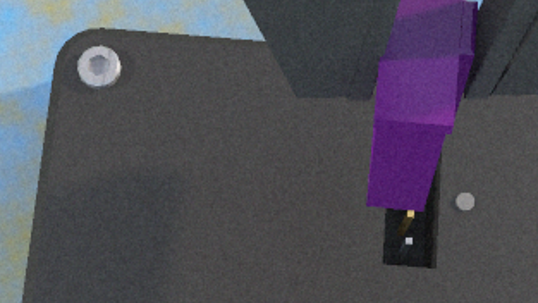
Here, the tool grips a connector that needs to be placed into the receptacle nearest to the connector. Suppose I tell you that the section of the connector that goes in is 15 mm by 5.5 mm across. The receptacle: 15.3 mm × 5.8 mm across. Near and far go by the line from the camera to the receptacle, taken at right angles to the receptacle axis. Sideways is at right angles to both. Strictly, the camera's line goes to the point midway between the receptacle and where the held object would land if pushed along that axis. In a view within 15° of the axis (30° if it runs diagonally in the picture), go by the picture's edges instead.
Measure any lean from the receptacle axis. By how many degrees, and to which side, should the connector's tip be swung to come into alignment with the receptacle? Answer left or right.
4 degrees, left
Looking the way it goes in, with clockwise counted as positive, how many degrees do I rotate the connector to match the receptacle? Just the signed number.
-2
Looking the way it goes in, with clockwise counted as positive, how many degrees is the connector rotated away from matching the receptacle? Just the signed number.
+2
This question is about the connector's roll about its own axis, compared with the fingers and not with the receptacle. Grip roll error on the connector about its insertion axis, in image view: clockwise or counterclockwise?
clockwise
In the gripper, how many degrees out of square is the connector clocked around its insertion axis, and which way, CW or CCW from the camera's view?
7° CW
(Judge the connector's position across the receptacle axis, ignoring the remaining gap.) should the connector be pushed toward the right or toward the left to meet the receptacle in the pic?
toward the right
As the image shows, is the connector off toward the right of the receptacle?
No
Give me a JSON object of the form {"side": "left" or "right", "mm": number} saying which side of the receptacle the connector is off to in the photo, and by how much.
{"side": "left", "mm": 3.8}
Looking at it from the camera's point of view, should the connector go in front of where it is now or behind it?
front
